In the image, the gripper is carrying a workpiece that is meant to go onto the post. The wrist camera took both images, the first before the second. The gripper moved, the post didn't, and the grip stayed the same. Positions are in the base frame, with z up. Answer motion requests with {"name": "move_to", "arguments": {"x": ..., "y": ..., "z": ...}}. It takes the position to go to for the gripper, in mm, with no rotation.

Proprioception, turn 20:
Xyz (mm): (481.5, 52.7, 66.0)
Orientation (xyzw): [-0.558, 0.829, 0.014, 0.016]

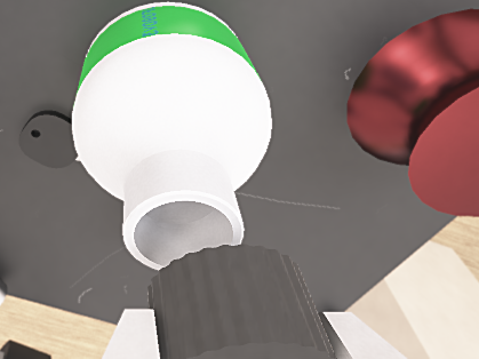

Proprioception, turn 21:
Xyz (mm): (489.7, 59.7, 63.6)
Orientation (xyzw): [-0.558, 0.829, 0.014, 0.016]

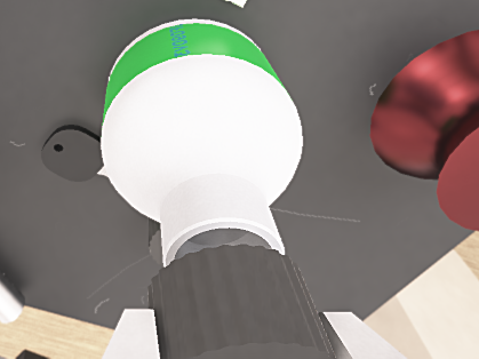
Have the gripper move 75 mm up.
{"name": "move_to", "arguments": {"x": 489.7, "y": 59.7, "z": 138.6}}
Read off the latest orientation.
[-0.558, 0.829, 0.014, 0.016]
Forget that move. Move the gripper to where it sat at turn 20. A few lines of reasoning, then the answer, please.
Now at (489.7, 59.7, 63.6)
Move by (-8.2, -7.0, 2.4)
x: 489.7 - 8.2 = 481.5
y: 59.7 - 7.0 = 52.7
z: 63.6 + 2.4 = 66.0
So: {"name": "move_to", "arguments": {"x": 481.5, "y": 52.7, "z": 66.0}}
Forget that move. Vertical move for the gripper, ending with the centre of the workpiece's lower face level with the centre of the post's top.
{"name": "move_to", "arguments": {"x": 489.7, "y": 59.7, "z": 56.8}}
